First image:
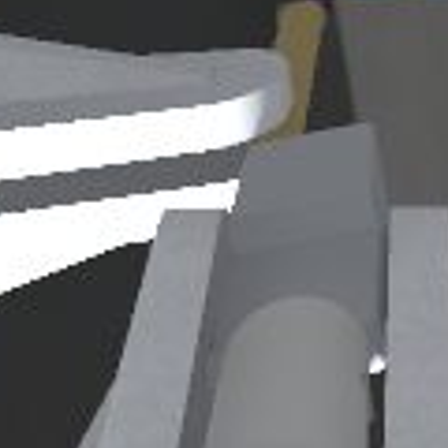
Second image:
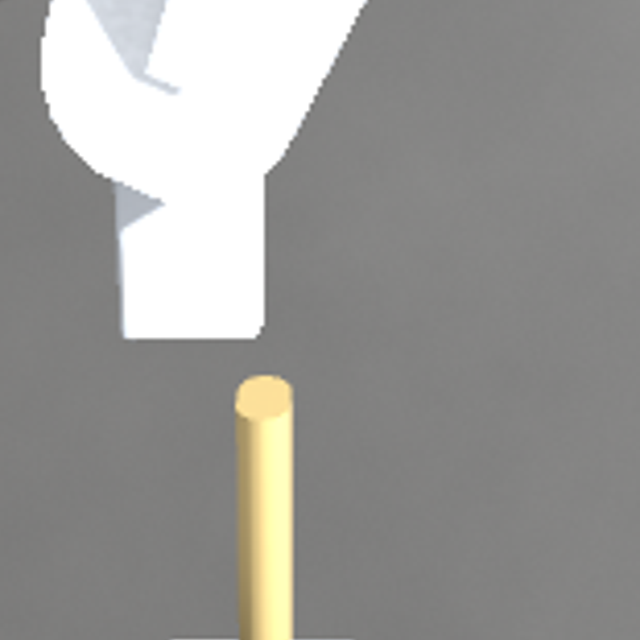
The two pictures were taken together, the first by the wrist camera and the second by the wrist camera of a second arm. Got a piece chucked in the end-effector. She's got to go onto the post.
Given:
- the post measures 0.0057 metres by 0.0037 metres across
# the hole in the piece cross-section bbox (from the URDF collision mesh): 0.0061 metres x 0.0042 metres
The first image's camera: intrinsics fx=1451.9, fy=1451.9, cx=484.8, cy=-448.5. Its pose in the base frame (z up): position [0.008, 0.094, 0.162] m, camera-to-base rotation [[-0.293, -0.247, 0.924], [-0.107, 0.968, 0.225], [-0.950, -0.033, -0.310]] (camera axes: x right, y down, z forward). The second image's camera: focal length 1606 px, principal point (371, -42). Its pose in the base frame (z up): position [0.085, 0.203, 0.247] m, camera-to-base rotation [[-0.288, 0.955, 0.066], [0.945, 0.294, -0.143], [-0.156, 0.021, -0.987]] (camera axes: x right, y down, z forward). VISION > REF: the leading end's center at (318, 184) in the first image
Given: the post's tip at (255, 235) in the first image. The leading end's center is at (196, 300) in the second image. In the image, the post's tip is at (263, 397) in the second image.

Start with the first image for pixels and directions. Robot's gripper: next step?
Twist the piece 2° clockwise, as seen from its rear end. Shift the piece 5.0 mm left and 7.2 mm to the far side. Then push it straight on.

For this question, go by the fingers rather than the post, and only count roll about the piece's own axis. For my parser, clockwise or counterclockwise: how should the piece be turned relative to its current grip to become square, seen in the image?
clockwise

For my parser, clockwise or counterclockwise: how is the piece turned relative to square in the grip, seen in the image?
counterclockwise
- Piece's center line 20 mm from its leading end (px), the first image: (305, 293)
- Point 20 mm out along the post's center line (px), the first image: (229, 353)
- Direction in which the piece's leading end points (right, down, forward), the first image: [-0.06, 0.01, 1.00]
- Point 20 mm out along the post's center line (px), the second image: (262, 131)
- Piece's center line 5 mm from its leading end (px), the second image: (194, 238)
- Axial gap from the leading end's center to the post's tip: 3.7 mm
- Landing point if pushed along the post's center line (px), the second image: (197, 345)
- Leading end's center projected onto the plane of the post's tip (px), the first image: (321, 167)
